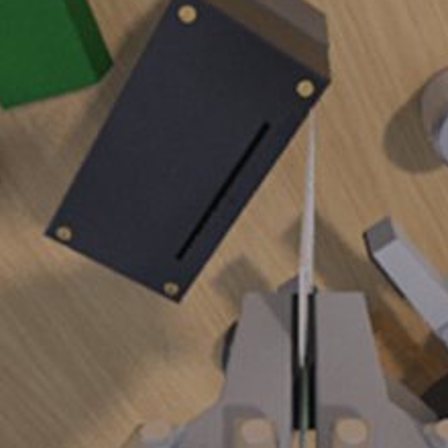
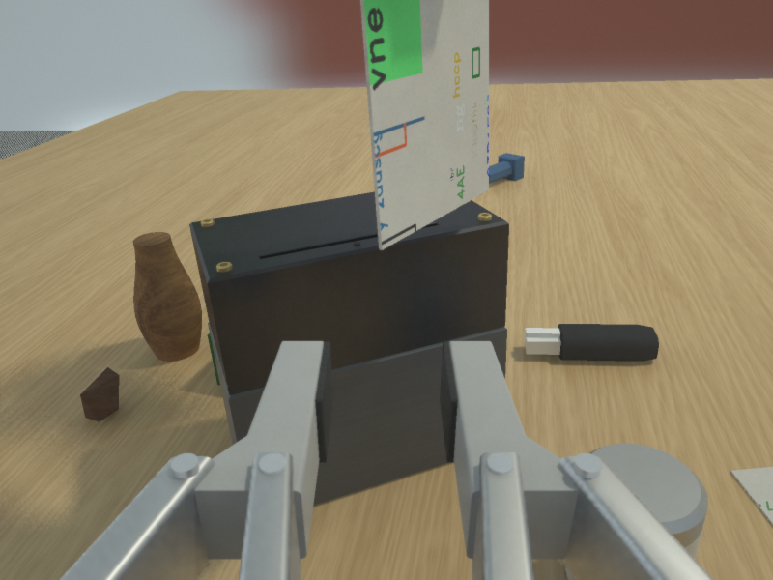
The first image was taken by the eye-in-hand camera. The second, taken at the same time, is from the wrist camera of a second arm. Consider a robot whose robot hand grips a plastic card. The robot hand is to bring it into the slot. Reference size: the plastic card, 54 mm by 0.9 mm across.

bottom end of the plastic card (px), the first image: (311, 198)
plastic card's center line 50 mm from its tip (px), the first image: (307, 289)

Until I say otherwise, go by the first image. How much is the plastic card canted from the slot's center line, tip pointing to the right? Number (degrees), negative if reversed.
2

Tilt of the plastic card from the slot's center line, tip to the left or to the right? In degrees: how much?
right, 2 degrees
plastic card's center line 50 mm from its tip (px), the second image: (433, 15)
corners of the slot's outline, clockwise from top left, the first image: (264, 122), (271, 126), (181, 261), (175, 257)
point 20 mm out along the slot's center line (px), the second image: (347, 174)
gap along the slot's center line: 11 mm
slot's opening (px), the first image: (220, 195)

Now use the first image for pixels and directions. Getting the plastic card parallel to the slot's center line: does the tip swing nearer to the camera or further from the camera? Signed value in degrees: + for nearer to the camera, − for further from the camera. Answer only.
1

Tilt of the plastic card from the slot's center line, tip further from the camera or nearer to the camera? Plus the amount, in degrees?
further, 1 degree

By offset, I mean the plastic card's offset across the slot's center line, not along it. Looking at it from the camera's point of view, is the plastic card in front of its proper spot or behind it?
front

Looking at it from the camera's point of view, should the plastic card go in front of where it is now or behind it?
behind
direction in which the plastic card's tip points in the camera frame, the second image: [0.07, 0.91, 0.42]
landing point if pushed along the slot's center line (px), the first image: (311, 182)
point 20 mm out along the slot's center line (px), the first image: (213, 226)
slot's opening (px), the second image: (352, 239)
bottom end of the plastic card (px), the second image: (440, 217)
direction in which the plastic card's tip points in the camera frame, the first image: [0.03, -0.47, 0.88]
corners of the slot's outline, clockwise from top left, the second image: (260, 255), (435, 222), (438, 224), (261, 258)

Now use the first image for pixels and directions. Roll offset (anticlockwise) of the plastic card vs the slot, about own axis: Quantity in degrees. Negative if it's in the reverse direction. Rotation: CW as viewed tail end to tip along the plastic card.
33
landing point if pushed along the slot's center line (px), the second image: (440, 253)

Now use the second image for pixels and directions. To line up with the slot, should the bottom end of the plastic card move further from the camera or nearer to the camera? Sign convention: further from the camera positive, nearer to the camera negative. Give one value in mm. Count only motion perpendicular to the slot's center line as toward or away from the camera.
13

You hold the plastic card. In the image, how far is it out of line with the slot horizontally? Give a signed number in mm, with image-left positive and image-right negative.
-25 mm
